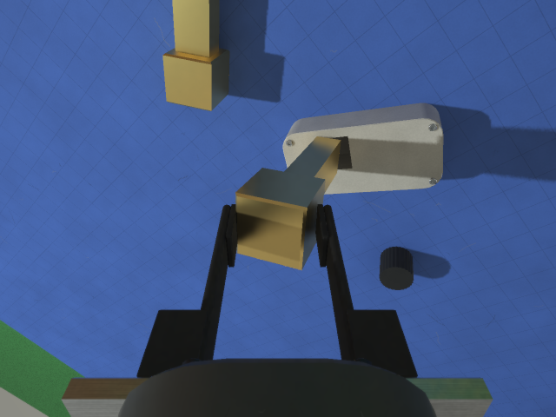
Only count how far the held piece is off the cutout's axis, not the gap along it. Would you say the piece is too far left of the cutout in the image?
Yes
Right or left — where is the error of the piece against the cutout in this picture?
Left
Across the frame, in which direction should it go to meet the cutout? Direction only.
right
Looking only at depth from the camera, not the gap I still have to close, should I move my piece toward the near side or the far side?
Toward the near side.
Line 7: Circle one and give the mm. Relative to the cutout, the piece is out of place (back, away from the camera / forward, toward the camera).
Back, away from the camera, 1 mm
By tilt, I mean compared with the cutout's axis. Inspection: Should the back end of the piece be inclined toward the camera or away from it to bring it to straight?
The back end should be inclined 7° away from the camera.
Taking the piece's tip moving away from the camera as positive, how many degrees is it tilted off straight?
7°
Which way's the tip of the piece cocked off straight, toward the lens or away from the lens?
Away
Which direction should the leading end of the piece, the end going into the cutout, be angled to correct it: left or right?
left
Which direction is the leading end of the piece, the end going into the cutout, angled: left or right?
right
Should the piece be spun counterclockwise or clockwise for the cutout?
Counterclockwise
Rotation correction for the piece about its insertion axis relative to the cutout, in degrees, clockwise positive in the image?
-13
